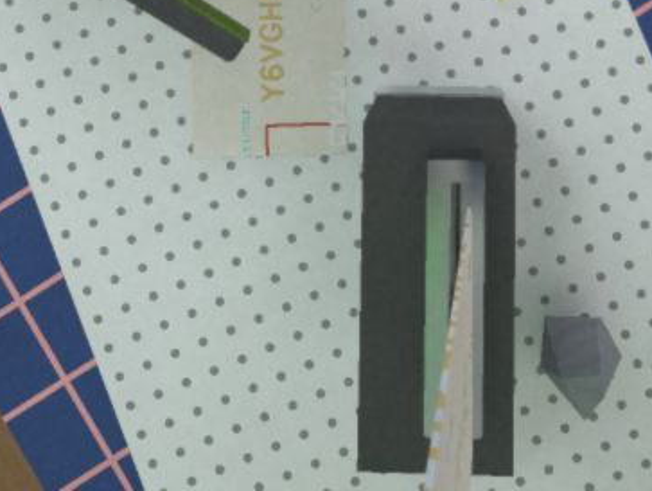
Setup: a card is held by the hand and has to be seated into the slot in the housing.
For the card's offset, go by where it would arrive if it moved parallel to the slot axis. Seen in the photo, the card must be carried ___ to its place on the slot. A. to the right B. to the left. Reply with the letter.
B
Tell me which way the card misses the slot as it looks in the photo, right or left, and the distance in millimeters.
Right, 3 millimeters
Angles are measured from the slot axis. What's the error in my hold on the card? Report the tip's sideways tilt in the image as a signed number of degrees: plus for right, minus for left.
6°
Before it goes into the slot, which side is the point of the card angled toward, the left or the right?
It's angled toward the right.
